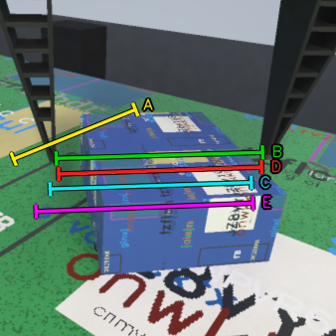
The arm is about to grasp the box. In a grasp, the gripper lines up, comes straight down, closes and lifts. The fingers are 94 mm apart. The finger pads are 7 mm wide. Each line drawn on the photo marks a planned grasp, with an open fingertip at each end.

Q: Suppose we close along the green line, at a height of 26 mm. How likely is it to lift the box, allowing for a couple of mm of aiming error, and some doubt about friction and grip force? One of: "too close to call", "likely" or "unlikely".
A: likely
